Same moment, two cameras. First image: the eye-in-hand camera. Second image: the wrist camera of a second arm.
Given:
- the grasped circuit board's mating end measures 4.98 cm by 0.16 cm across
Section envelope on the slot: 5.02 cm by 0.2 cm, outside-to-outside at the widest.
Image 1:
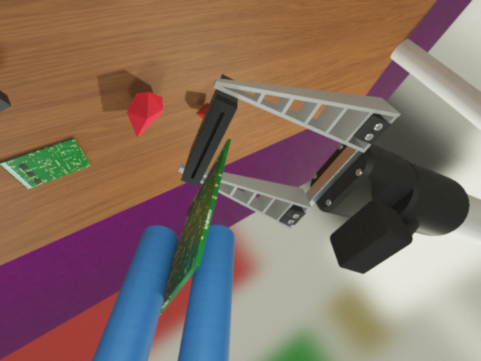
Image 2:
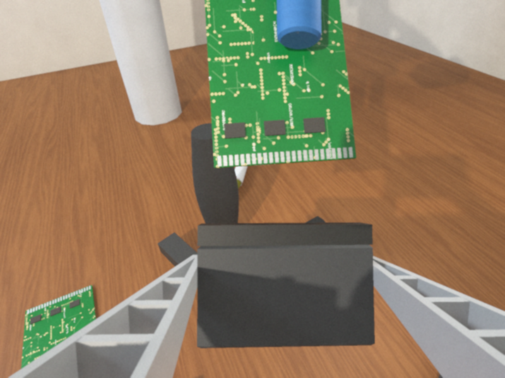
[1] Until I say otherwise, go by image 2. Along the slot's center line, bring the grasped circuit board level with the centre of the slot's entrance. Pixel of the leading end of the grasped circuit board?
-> [285, 224]

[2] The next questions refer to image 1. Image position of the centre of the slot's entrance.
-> [205, 148]

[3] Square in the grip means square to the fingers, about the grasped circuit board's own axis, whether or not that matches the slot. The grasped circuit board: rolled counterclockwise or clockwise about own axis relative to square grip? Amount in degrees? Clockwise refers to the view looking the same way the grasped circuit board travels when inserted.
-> Clockwise, 29 degrees

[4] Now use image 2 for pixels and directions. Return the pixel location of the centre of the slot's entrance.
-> [283, 223]

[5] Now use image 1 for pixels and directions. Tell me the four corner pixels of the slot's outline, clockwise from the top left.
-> [220, 111], [224, 113], [193, 178], [190, 177]

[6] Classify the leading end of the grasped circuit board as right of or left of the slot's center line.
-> Right

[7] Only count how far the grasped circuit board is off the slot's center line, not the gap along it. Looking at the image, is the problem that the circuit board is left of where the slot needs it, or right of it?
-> It's right of it.

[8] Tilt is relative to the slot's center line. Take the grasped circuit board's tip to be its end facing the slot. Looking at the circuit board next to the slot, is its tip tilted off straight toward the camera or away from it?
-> Its tip is tilted off toward the camera.

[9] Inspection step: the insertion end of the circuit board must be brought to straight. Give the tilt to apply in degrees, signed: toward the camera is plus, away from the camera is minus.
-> -3°

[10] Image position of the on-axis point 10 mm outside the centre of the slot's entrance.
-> [203, 158]

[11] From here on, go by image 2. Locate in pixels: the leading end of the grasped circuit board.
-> [285, 163]

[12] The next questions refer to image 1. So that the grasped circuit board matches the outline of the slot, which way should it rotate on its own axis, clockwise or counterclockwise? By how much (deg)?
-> Counterclockwise, 1 degree

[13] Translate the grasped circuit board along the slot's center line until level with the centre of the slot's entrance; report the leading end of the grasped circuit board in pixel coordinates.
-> [213, 151]

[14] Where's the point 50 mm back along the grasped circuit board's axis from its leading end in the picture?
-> [183, 257]

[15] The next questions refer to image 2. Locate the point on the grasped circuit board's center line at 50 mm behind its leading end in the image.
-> [274, 29]

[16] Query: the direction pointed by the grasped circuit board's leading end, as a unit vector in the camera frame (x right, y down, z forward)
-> [0.07, 0.99, -0.11]

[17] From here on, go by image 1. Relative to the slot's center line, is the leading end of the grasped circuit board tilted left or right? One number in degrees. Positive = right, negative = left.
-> 4

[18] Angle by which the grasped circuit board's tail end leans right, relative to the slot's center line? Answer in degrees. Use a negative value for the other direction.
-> -4

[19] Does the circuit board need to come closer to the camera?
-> Yes.

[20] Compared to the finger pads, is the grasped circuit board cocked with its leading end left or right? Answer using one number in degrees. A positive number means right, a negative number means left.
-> 5

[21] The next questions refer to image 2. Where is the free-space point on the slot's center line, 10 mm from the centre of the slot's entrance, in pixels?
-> [283, 196]

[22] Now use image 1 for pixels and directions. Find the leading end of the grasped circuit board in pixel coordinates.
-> [209, 173]
